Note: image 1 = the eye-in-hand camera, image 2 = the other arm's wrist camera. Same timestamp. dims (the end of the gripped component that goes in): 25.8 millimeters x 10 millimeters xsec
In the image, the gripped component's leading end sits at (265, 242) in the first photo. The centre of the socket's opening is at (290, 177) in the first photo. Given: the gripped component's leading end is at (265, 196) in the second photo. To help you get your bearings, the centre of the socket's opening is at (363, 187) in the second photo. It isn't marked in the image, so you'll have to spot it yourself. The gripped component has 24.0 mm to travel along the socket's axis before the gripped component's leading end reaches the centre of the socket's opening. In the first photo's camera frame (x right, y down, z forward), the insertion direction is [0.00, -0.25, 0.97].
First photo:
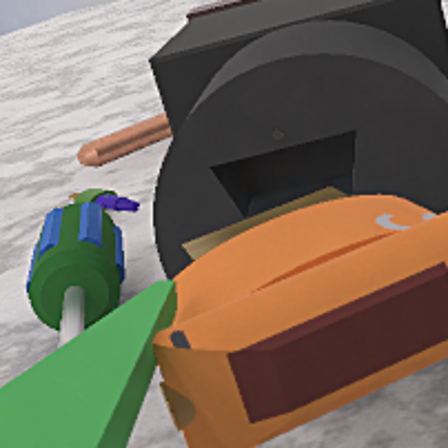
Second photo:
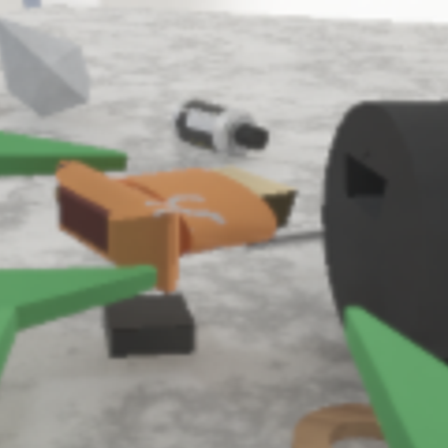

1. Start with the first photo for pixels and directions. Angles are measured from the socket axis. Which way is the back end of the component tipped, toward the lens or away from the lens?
Toward the lens
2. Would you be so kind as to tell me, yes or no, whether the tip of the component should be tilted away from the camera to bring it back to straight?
No
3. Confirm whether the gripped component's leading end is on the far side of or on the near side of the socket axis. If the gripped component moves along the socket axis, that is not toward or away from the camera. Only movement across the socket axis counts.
Far side
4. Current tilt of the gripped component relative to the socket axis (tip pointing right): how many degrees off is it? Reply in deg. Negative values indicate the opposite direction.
-19
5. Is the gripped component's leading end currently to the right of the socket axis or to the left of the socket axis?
Left
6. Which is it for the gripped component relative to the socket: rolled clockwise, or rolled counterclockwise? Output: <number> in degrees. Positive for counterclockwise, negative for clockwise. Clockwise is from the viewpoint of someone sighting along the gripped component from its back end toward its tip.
1
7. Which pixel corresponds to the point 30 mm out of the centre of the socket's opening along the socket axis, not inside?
(278, 235)
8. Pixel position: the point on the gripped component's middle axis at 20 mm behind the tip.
(304, 274)
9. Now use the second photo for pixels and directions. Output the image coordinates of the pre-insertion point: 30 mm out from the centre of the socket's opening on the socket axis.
(245, 191)
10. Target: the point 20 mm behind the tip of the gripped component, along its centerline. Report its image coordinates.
(197, 207)
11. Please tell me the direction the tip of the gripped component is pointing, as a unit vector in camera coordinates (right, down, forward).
[0.84, -0.11, 0.53]
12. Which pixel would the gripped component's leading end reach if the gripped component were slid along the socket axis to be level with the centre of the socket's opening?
(357, 193)
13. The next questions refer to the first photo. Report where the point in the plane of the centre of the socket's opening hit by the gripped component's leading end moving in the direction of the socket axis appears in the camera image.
(276, 194)
